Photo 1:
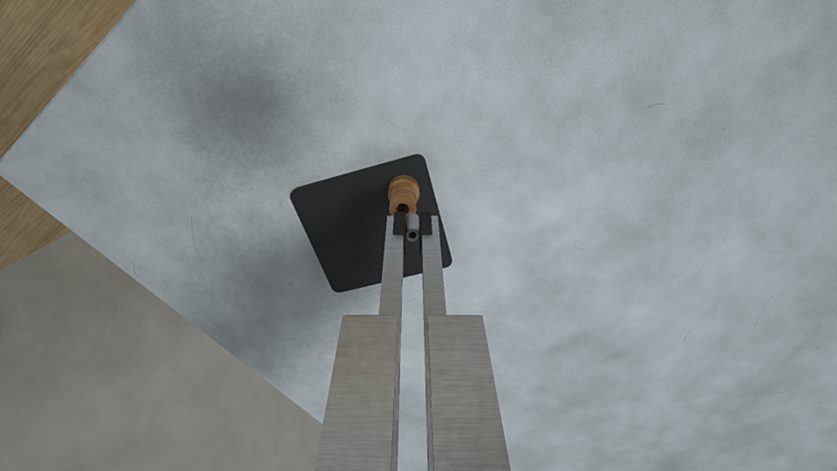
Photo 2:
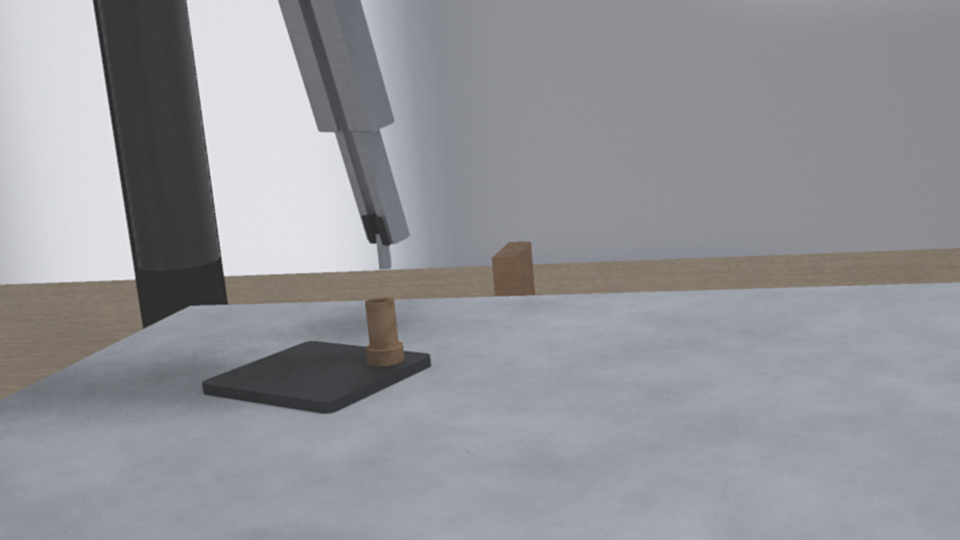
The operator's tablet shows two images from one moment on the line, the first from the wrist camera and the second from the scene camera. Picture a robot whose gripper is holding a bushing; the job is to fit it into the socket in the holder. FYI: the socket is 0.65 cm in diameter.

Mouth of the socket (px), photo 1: x=402, y=209
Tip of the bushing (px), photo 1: x=412, y=218
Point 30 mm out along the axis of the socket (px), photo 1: x=401, y=236
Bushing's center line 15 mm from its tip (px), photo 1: x=412, y=233
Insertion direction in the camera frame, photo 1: [0.00, -0.45, 0.89]
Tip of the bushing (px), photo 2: x=385, y=268
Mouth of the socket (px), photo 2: x=379, y=300
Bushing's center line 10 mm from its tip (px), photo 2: x=383, y=247
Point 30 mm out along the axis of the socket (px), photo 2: x=372, y=238
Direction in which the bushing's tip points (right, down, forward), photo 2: [0.08, 0.98, 0.20]
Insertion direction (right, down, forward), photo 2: [0.08, 0.98, 0.20]
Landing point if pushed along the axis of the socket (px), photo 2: x=389, y=301
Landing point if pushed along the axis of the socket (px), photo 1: x=412, y=206
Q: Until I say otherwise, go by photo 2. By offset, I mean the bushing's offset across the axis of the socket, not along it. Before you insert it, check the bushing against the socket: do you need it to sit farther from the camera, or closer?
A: Farther
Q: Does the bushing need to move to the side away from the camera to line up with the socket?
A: Yes
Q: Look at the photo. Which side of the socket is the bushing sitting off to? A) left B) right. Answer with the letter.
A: B
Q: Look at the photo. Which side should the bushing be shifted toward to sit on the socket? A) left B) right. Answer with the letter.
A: A
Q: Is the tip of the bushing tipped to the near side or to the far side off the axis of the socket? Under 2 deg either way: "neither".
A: neither
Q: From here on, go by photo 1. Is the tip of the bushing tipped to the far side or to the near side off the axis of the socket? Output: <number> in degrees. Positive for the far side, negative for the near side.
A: 0
